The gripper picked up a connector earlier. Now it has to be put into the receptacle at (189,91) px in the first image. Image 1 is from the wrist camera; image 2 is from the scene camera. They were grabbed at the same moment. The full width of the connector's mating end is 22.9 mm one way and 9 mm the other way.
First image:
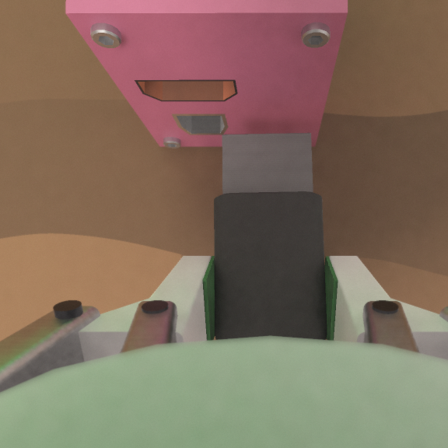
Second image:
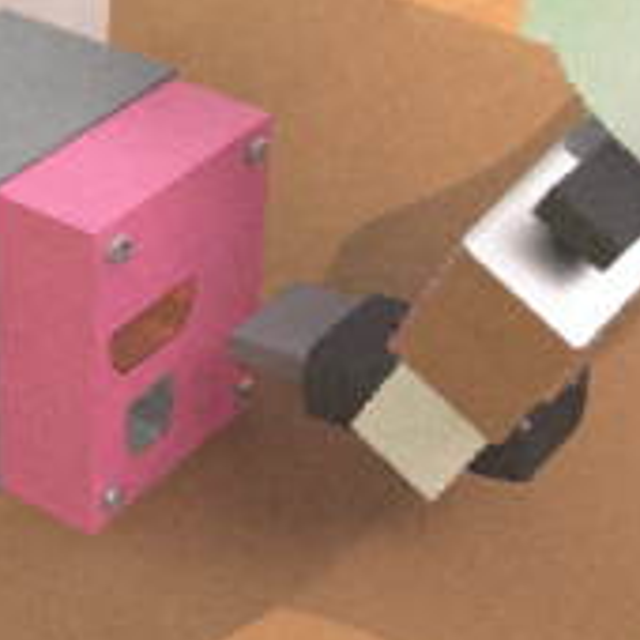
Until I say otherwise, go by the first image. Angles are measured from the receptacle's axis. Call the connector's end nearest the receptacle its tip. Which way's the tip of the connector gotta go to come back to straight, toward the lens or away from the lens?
Toward

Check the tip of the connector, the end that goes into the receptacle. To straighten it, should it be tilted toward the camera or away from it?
Toward the camera

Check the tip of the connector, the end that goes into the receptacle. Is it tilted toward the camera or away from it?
Away from it

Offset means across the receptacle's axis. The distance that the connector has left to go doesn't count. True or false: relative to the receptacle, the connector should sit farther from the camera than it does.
False

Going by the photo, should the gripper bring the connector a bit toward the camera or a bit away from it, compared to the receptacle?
A bit toward the camera, 3.5 mm.

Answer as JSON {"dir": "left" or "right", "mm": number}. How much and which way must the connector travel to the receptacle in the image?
{"dir": "left", "mm": 20.2}

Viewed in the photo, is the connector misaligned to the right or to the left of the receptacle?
Right

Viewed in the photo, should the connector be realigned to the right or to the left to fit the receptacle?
Left
